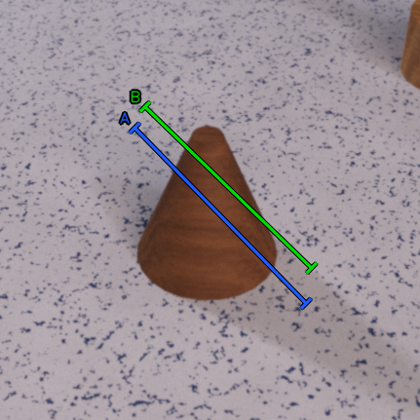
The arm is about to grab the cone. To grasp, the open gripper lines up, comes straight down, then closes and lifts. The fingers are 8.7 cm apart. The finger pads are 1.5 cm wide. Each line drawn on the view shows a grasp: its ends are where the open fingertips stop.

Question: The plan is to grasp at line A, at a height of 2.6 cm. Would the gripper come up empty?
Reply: No.
